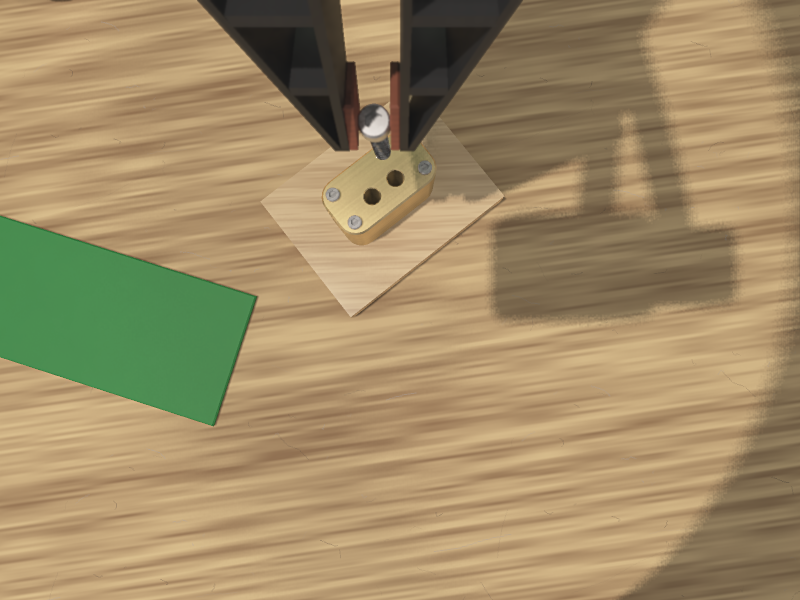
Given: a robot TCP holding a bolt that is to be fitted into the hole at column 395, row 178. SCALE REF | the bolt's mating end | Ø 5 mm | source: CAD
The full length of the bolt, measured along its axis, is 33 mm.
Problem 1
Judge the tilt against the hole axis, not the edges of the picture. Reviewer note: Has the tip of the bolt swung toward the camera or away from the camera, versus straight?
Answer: The tip has swung 9° away from the camera.
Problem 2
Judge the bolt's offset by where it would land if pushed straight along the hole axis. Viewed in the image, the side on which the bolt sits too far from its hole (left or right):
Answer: Left
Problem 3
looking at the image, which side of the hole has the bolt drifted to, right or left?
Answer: left
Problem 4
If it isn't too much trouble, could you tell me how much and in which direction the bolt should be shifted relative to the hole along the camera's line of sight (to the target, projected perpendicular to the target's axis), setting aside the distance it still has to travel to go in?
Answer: 5.6 mm away from the camera
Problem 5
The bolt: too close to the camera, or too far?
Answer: Too close
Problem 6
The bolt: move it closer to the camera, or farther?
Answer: Farther
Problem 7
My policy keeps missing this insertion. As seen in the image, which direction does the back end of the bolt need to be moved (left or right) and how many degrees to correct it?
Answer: Right, 2 degrees
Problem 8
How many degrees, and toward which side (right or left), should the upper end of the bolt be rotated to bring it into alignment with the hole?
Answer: 2° to the right
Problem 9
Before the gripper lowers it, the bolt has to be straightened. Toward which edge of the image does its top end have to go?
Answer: Right
